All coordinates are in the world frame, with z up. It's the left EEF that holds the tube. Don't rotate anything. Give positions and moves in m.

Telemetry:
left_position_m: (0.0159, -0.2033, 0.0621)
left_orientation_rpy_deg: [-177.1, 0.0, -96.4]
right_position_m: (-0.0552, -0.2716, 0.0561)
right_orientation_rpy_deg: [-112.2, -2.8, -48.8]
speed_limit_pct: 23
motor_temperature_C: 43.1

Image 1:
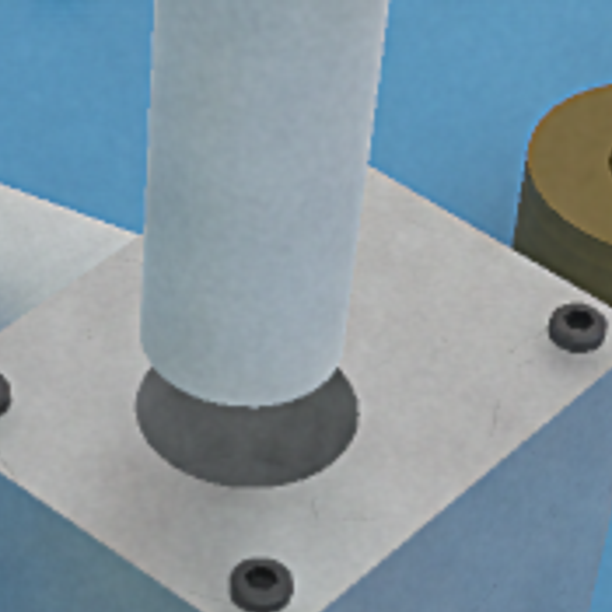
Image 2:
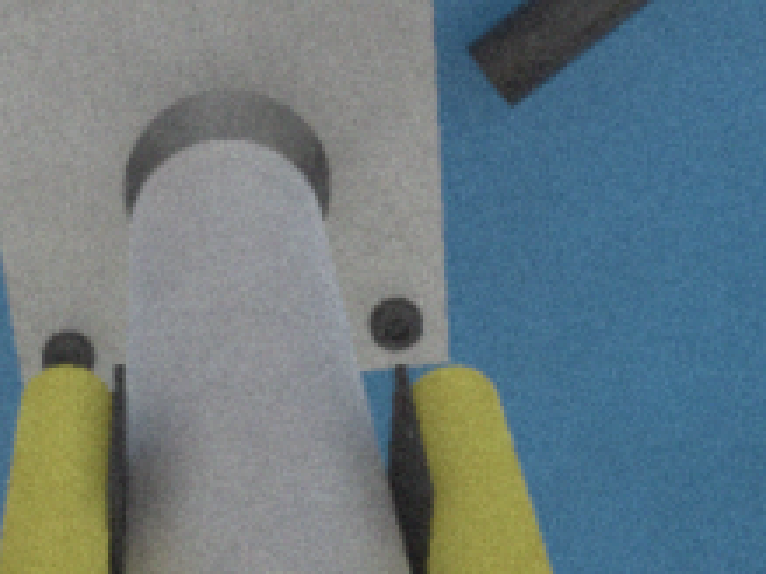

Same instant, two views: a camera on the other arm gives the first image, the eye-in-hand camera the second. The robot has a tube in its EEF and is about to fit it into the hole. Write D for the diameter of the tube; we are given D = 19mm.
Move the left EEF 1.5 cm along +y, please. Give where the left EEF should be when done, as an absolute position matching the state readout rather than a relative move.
(0.0159, -0.1883, 0.0621)
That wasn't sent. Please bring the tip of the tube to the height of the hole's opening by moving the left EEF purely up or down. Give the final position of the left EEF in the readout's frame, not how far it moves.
(0.0159, -0.2033, 0.0526)
